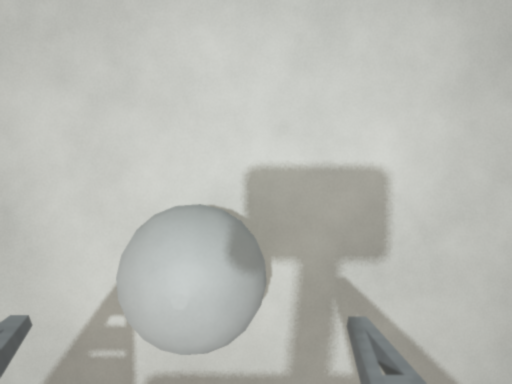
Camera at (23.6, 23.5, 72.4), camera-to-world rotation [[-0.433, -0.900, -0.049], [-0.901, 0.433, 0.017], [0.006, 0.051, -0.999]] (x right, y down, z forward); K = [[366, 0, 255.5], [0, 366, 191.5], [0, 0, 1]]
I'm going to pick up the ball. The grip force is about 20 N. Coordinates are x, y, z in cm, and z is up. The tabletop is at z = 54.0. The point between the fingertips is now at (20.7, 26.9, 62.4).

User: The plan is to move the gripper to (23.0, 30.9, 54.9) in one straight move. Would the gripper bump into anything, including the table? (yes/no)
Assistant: yes

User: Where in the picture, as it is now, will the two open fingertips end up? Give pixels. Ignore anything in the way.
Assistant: (27, 251) and (211, 252)

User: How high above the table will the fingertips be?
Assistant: 0.9 cm
